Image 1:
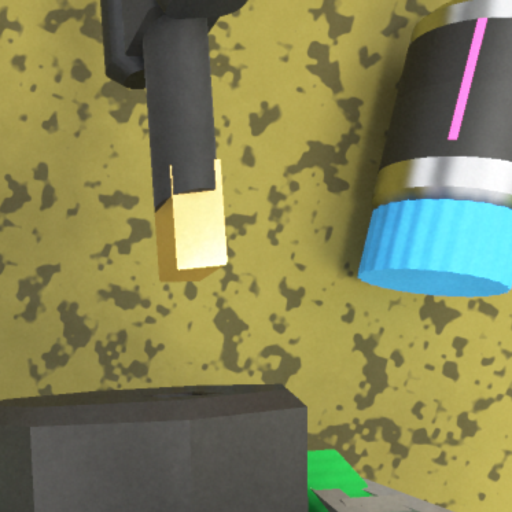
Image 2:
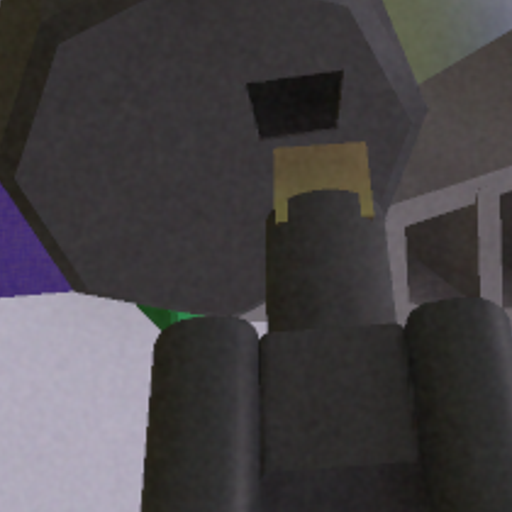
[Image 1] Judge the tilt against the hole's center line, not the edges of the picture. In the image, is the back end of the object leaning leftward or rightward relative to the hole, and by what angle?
Leftward, 2.4°

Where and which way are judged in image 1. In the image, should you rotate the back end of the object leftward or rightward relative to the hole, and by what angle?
Rightward, 2.4°

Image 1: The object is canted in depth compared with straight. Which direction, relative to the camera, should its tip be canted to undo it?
Away from the camera

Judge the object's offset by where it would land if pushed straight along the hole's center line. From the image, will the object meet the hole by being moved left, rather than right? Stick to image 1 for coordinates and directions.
Yes
